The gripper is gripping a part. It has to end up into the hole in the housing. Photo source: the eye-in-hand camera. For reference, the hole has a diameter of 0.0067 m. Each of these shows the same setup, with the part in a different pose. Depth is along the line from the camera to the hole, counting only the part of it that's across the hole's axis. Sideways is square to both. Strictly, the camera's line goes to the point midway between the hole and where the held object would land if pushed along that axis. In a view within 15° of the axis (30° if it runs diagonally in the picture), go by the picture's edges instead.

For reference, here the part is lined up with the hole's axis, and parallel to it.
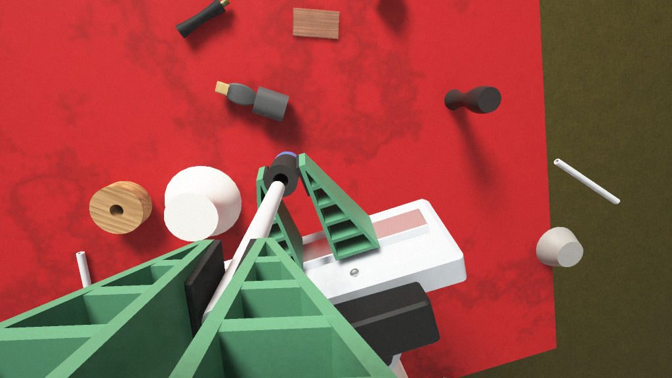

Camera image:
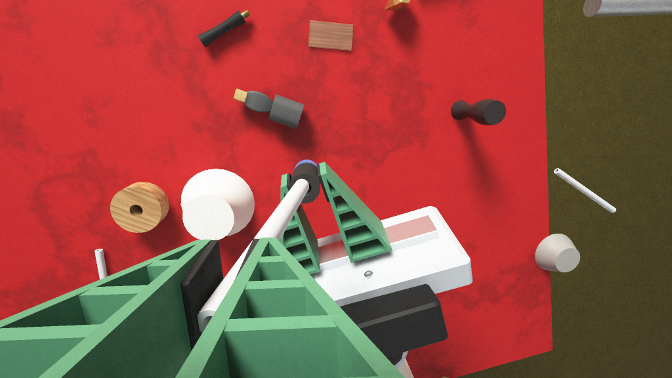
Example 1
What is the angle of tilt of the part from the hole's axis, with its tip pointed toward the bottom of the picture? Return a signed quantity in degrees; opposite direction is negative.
-0.8
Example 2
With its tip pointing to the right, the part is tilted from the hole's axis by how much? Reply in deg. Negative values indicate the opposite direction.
7.6
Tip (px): (302, 185)

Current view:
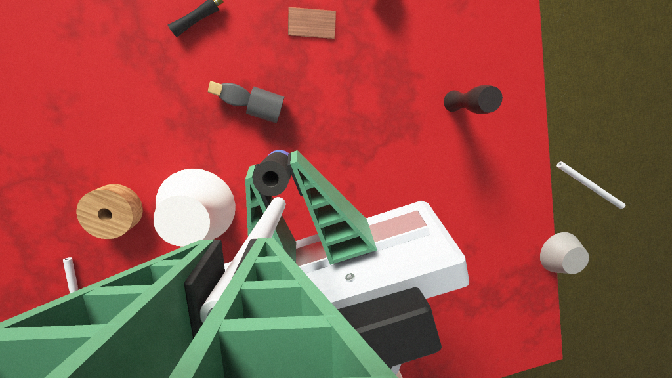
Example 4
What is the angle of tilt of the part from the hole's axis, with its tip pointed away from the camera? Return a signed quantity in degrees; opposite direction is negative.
3.7
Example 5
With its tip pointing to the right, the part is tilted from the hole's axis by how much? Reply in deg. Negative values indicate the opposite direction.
2.0
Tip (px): (278, 204)

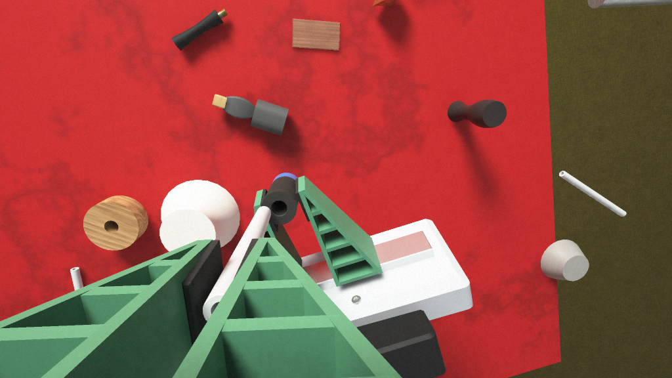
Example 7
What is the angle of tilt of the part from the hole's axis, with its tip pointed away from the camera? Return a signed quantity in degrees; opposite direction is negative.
9.9
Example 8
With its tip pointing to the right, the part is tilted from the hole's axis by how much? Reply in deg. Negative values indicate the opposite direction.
-0.6
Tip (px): (263, 213)

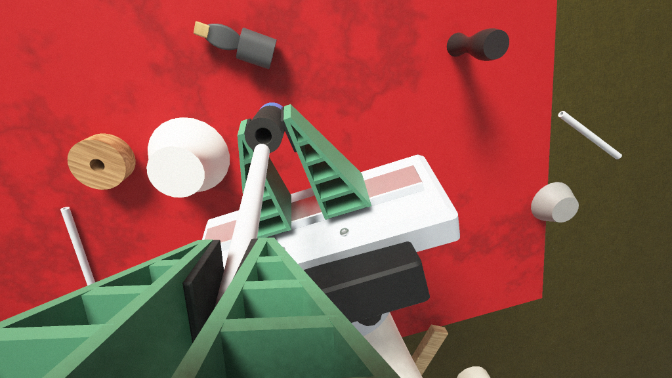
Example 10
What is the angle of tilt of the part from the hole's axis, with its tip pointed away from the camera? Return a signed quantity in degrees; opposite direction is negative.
-2.7
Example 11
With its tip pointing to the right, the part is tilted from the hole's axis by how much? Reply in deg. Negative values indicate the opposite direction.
-5.5
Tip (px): (262, 151)

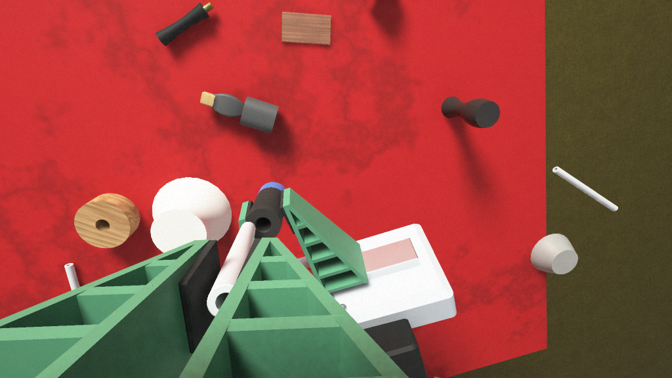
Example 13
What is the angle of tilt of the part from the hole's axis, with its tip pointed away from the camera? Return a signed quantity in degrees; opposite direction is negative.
20.3
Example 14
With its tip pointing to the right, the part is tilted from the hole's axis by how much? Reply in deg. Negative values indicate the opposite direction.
-1.7
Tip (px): (248, 228)

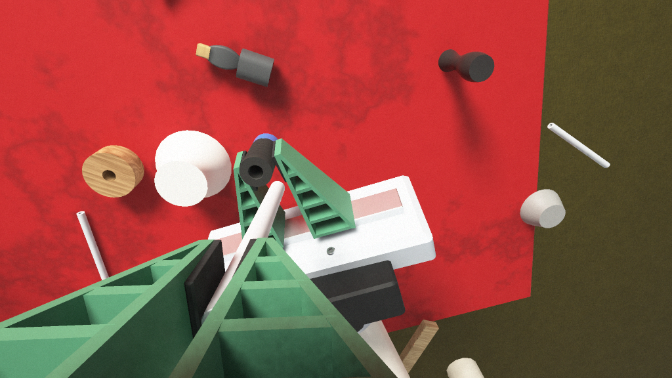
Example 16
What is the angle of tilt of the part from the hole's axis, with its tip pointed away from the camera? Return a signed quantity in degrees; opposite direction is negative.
10.6
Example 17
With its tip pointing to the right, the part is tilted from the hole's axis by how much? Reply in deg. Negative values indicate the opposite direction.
3.4
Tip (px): (277, 188)
